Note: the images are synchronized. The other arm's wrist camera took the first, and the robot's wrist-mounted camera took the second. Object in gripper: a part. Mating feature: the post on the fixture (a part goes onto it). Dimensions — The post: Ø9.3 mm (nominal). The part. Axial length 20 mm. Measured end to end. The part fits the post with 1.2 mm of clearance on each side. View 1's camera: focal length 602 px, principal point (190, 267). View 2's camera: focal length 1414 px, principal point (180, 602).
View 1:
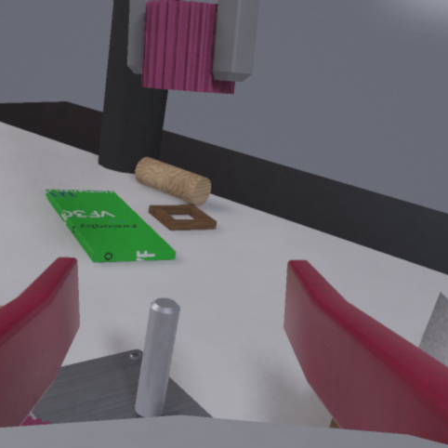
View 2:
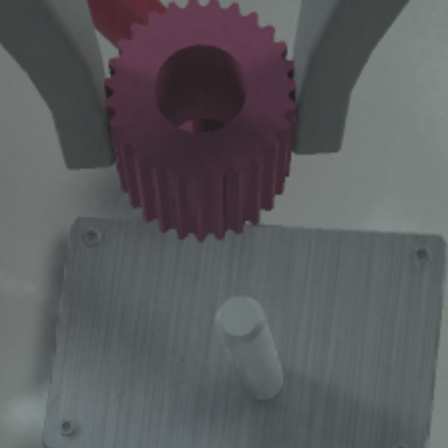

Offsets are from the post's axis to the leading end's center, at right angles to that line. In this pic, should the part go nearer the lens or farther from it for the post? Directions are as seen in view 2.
Nearer
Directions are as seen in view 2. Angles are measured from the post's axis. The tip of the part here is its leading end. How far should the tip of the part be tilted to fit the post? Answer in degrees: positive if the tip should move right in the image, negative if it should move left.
+7°
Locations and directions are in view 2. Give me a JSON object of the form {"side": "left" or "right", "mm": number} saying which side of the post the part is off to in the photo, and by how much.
{"side": "right", "mm": 3.0}
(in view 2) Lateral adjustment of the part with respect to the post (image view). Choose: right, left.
Left
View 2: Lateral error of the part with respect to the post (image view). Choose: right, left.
Right
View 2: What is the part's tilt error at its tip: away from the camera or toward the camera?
The tip is off by 3° away from the camera.
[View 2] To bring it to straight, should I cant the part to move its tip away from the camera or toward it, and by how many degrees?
Tip toward the camera, 3°
